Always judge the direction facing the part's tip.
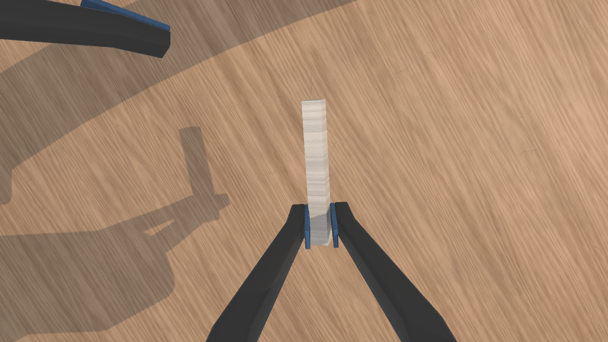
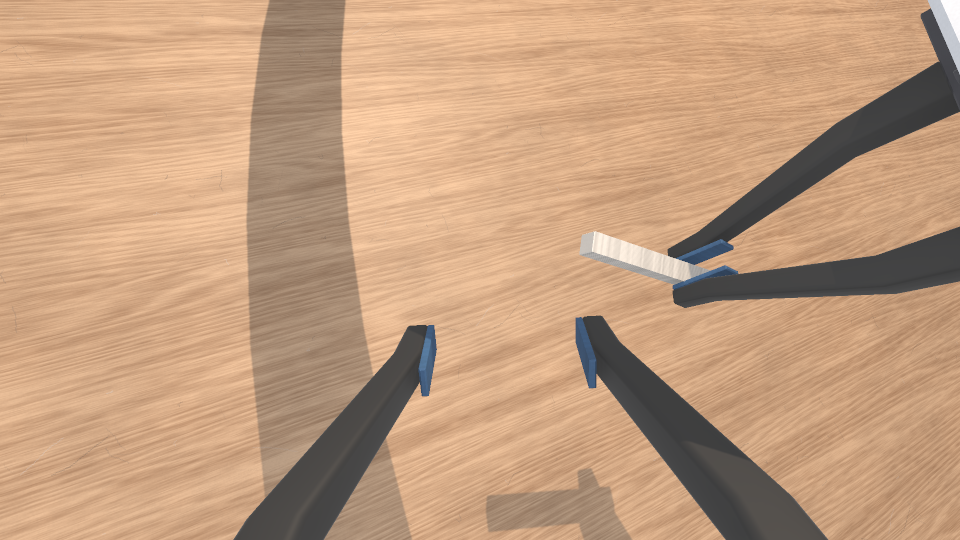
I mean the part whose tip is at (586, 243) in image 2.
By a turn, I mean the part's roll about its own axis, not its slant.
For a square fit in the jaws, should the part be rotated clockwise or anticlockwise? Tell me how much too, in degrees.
16° anticlockwise
